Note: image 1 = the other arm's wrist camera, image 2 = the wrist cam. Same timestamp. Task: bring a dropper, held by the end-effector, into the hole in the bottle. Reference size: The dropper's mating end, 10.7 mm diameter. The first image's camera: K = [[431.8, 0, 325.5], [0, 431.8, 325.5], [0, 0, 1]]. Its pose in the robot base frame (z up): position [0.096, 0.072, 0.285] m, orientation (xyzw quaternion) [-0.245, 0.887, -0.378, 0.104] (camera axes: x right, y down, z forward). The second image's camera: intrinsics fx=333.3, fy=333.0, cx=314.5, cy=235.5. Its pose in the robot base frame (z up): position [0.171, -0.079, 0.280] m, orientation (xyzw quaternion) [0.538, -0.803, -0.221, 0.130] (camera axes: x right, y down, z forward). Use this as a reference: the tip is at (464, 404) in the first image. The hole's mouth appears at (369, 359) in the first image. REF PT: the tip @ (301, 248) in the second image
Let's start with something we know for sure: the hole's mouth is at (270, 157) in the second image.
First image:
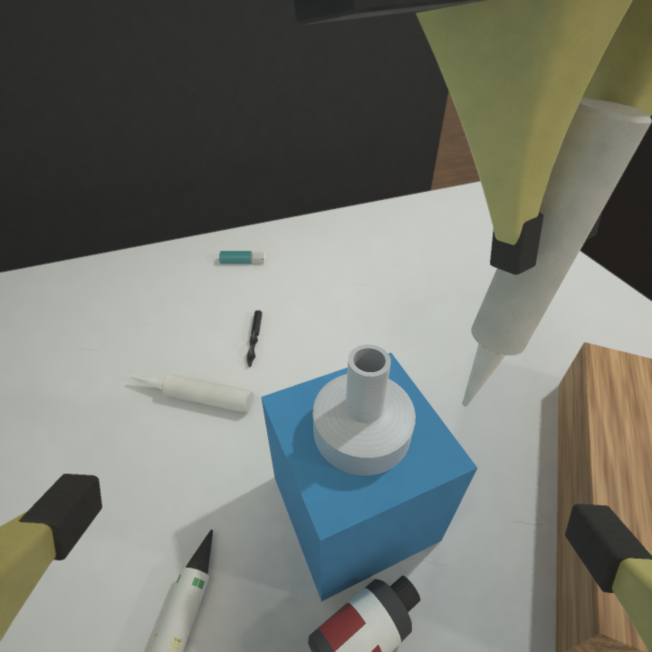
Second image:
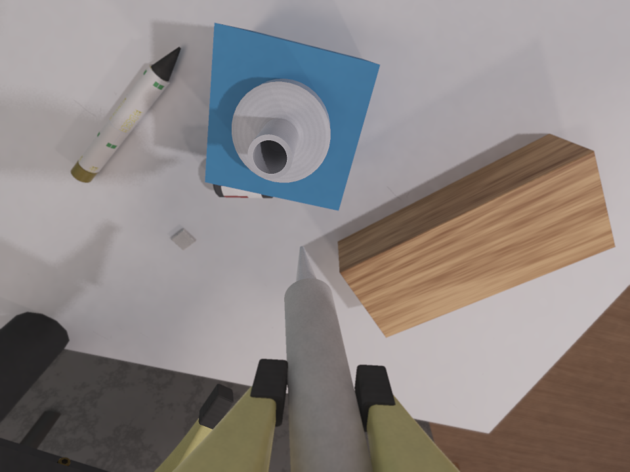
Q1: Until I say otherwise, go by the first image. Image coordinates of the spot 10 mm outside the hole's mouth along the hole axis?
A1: (371, 343)
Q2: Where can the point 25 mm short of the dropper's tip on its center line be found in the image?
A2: (488, 357)
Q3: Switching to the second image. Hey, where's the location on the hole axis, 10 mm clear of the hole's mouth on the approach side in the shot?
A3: (266, 165)
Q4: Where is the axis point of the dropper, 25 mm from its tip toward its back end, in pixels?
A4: (306, 281)
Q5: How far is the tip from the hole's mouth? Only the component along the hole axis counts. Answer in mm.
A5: 3.5 mm
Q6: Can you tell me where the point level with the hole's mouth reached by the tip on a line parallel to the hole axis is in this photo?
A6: (302, 244)
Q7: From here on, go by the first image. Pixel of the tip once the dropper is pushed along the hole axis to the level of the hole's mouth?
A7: (462, 409)
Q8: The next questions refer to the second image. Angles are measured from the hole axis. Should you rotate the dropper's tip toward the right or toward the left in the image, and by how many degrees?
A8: Toward the right, 7.6°
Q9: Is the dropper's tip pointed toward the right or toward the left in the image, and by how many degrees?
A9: Toward the left, 7.6°
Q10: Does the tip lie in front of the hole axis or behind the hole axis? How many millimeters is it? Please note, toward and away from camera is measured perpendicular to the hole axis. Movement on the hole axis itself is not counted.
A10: behind, 36.3 mm
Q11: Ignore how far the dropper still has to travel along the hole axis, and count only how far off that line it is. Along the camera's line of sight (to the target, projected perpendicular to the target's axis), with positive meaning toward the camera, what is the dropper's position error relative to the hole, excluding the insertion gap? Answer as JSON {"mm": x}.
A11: {"mm": -36.3}
